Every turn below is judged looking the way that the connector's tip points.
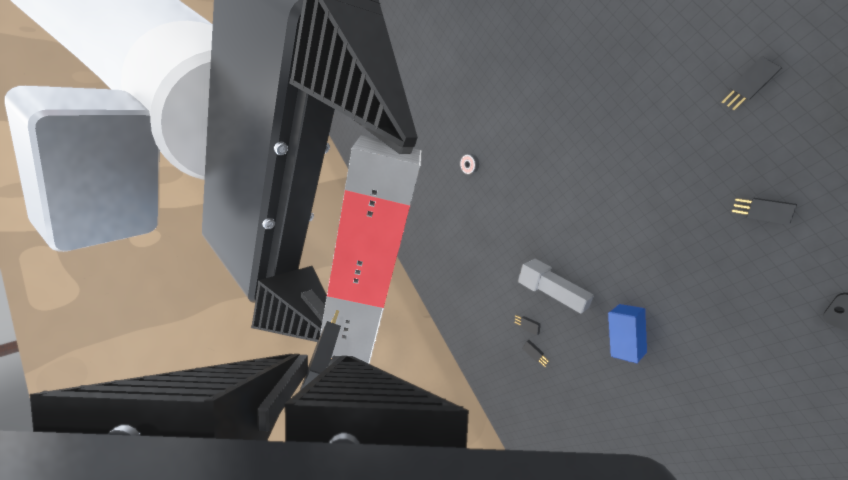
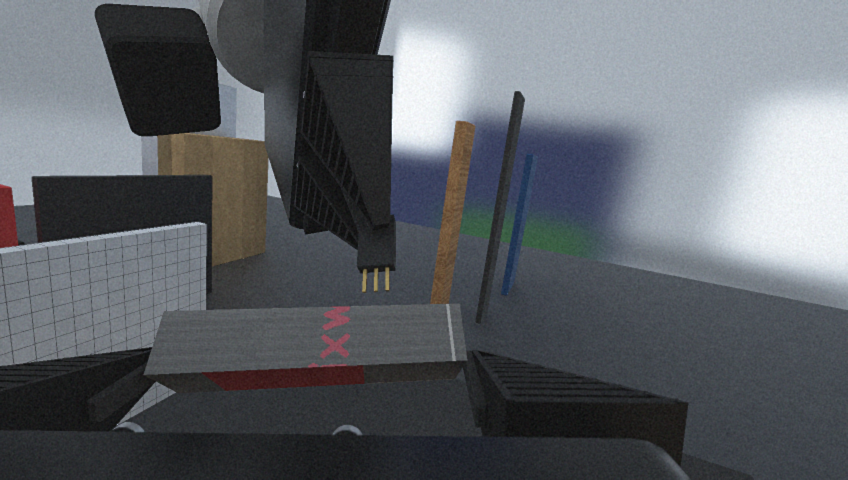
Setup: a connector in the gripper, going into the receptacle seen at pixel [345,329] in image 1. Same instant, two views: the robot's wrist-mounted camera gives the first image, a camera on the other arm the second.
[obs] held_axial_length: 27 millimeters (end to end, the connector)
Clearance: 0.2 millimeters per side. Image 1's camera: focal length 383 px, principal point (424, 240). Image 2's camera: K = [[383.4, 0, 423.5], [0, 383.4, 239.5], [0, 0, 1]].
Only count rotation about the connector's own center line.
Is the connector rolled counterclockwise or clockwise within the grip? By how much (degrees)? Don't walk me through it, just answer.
23° clockwise
